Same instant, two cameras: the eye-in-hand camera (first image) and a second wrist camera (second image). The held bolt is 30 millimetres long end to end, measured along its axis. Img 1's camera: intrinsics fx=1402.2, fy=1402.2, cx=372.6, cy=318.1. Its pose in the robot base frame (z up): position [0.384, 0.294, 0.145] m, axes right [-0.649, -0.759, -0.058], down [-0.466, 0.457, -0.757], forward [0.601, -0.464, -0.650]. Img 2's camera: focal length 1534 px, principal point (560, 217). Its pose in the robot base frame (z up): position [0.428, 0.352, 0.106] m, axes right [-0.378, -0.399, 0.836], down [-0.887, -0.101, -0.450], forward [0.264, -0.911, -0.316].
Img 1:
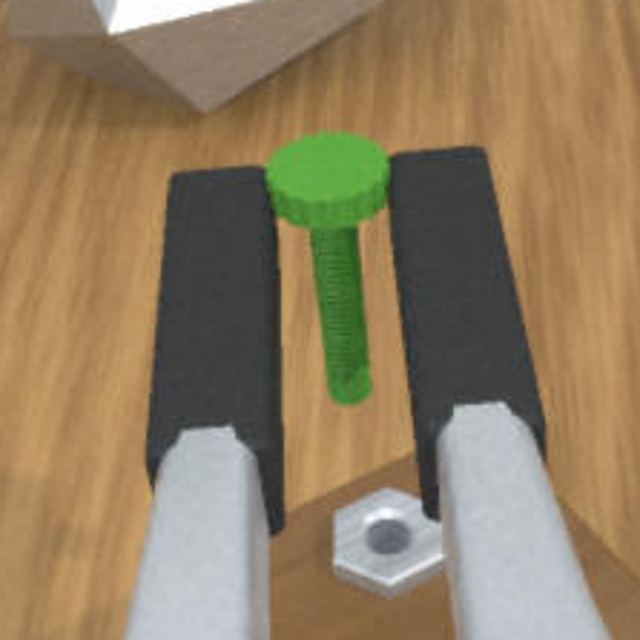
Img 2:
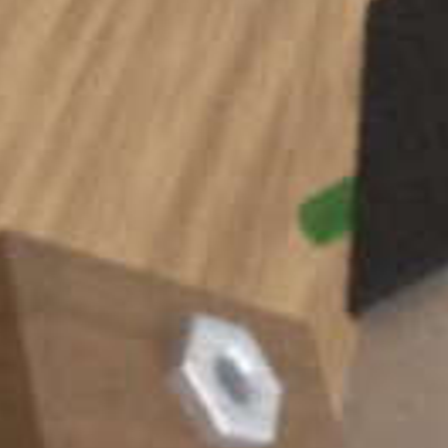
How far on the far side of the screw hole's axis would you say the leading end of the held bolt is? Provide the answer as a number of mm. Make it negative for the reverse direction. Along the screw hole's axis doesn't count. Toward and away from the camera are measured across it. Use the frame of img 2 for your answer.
8.2
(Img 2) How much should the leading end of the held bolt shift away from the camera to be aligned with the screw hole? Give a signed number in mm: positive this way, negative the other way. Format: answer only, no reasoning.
-8.2
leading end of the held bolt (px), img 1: (350, 391)
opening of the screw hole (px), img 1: (388, 532)
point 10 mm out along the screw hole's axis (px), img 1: (383, 468)
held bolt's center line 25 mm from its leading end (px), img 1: (331, 207)
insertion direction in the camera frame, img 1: [0.06, 0.76, 0.65]
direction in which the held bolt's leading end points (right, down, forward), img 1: [0.06, 0.76, 0.65]
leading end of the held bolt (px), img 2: (311, 226)
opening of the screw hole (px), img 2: (237, 376)
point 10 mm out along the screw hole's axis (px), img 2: (321, 330)
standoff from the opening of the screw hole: 10.1 mm
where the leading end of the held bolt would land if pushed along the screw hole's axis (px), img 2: (229, 272)
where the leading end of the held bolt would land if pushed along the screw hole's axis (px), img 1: (356, 455)
